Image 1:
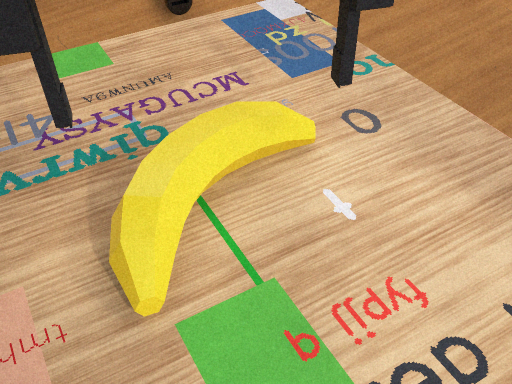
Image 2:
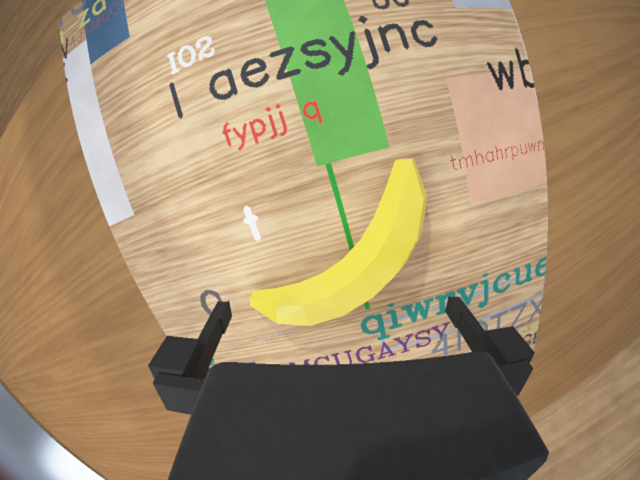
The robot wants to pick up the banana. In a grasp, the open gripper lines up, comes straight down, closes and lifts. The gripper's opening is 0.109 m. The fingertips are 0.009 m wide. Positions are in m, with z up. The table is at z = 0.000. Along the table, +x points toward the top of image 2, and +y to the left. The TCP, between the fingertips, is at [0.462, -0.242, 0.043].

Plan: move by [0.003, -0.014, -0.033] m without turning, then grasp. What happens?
It's held firmly, and lifts cleanly.

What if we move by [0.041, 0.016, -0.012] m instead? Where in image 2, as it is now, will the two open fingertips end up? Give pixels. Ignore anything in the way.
[196, 223] and [421, 220]

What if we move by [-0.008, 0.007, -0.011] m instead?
[225, 309] and [424, 306]

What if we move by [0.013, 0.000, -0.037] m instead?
[244, 255] and [427, 252]
